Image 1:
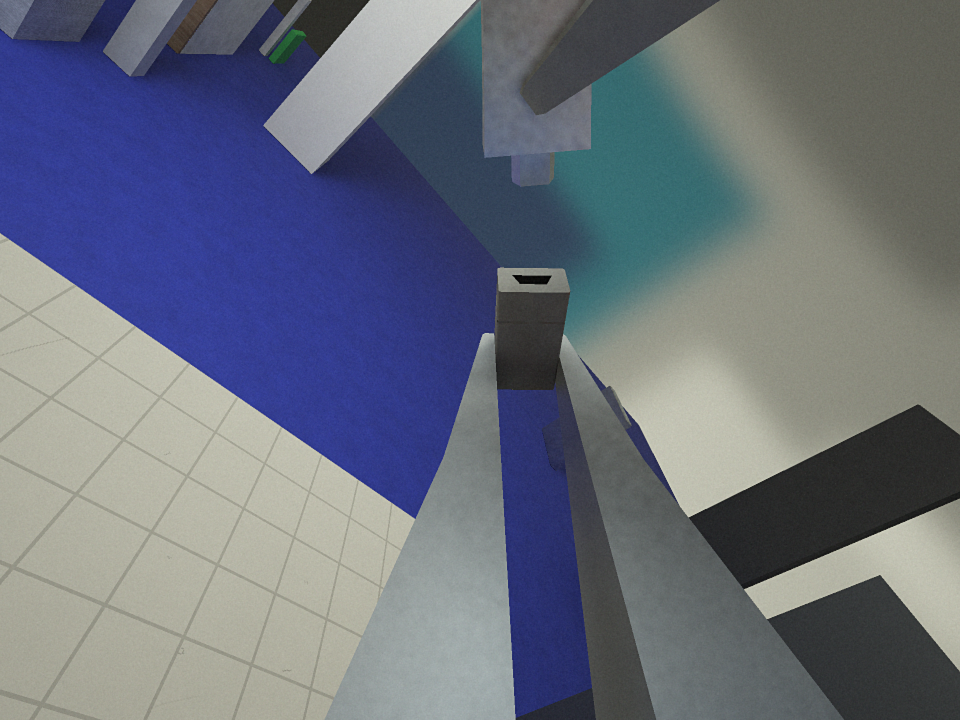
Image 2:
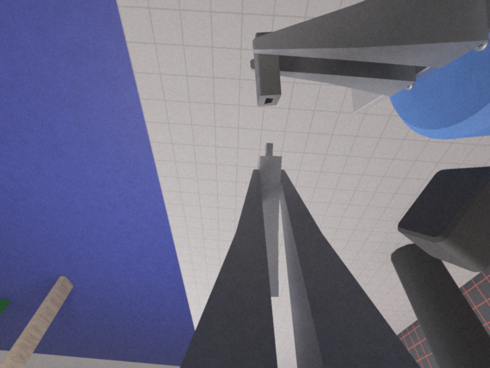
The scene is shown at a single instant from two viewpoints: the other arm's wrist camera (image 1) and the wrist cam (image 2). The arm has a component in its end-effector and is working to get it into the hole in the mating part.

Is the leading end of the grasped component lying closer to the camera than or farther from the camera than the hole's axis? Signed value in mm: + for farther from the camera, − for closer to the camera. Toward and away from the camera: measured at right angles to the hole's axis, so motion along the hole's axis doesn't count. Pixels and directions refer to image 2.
1.1

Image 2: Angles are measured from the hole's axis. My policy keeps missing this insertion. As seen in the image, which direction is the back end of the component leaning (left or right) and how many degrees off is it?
Left, 5 degrees

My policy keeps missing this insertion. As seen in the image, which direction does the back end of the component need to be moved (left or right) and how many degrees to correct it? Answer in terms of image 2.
Right, 5 degrees

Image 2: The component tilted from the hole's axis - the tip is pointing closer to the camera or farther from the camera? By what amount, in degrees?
closer, 4°

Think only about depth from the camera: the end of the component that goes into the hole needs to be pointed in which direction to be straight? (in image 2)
Away from the camera
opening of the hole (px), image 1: (532, 279)
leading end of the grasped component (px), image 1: (533, 183)
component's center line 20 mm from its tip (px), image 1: (534, 25)
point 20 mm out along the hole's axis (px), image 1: (544, 164)
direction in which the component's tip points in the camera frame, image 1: [0.07, 0.80, 0.59]
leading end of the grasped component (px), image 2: (269, 143)
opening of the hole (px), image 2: (268, 100)
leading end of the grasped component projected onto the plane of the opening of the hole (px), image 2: (266, 102)
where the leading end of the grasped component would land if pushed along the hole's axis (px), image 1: (525, 276)

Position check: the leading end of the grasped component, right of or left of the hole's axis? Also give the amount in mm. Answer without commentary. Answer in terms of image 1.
left, 1.4 mm

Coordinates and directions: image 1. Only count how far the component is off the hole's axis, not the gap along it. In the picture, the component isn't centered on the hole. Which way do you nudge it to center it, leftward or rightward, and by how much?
Rightward, 1.4 mm
